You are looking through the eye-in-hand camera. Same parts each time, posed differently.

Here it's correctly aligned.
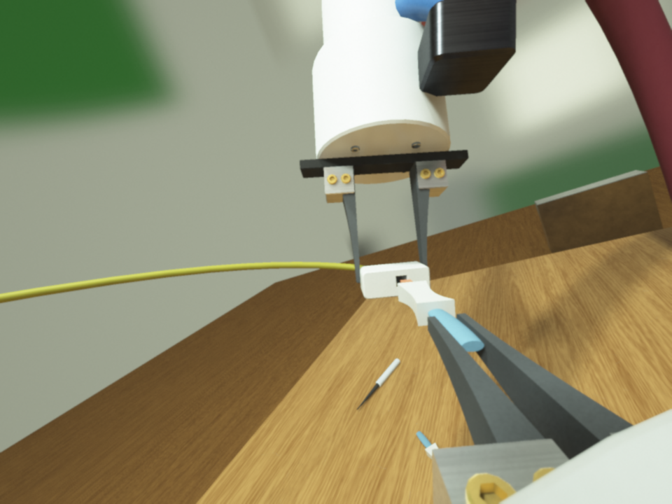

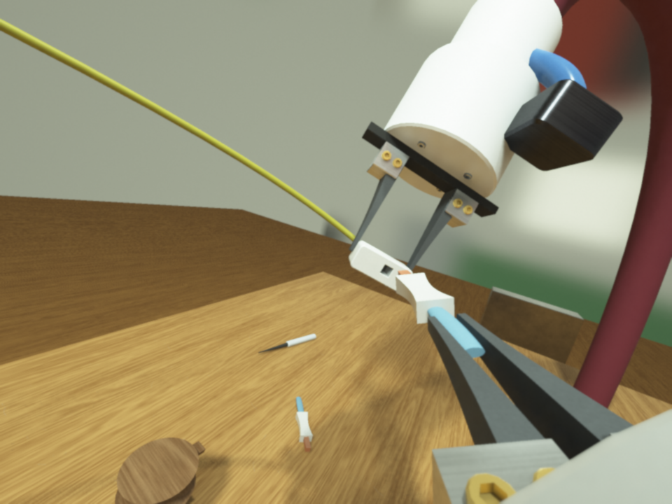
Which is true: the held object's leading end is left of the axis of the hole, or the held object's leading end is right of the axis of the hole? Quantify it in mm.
right, 3 mm
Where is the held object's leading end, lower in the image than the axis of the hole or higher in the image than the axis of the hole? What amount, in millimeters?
higher, 4 mm
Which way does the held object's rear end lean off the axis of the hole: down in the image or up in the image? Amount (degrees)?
0°
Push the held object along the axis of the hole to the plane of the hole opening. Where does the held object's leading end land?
(392, 263)

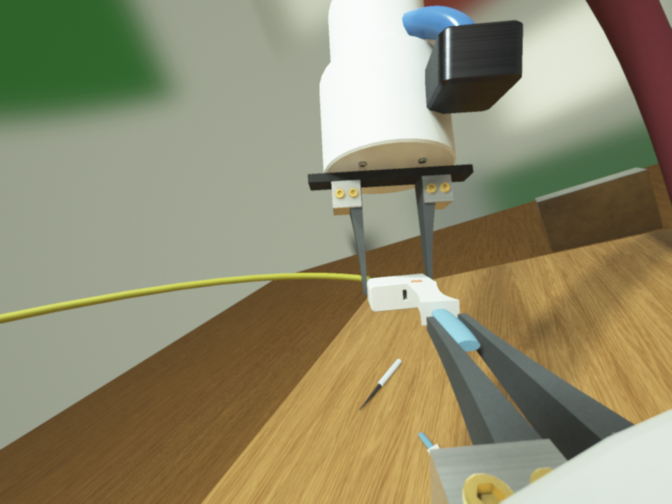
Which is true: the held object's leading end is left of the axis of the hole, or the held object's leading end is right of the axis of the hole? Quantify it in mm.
right, 1 mm
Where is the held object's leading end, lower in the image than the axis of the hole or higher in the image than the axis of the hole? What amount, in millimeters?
higher, 8 mm
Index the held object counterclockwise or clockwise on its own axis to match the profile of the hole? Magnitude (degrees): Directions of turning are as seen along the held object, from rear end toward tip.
counterclockwise, 1°
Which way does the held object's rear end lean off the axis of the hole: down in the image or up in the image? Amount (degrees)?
up, 1°
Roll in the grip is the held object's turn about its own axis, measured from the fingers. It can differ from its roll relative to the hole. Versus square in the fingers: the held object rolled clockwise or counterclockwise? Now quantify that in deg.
clockwise, 1°
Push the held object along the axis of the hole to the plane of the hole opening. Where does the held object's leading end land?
(410, 279)
